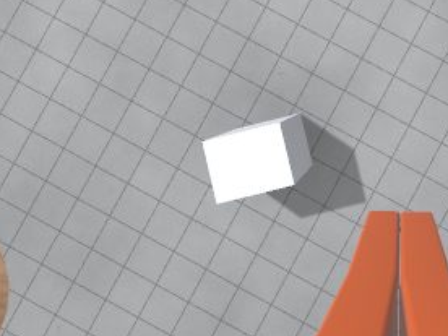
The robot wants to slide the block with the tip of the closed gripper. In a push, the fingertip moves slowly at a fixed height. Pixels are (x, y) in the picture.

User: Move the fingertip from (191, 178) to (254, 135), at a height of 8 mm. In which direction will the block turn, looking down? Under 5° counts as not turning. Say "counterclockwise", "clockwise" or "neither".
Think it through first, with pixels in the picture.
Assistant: In the picture, it goes mostly right.
The center of mass is at (262, 154). Projected to the push's height, it's at (268, 150).
The push's line passes above the center of mass.
Pushing right, above the center of mass, turns it clockwise.
Answer: clockwise
